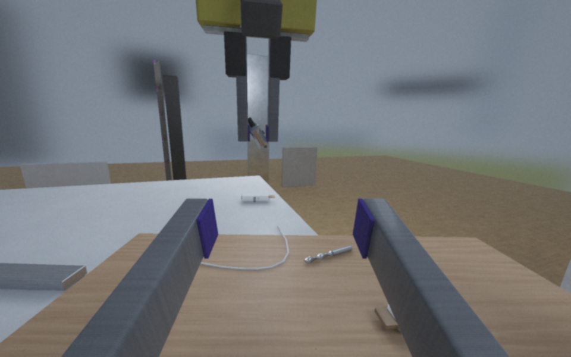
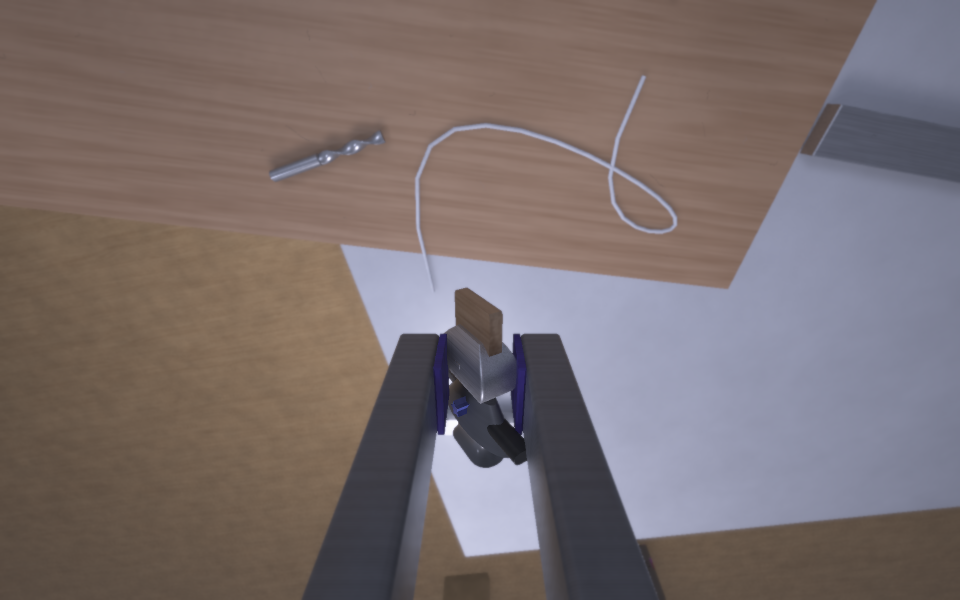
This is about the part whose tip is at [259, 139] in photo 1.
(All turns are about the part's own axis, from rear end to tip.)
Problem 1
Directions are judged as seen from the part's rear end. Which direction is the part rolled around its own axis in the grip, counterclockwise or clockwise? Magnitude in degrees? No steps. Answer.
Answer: Clockwise, 31°

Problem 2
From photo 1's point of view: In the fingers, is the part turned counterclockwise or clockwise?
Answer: Counterclockwise

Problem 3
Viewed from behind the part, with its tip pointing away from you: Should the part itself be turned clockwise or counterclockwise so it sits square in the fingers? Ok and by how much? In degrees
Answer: Counterclockwise, 31°

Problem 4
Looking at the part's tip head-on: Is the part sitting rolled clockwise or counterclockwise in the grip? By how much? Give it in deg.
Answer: Counterclockwise, 31°

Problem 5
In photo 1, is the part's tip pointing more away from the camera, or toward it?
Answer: Toward
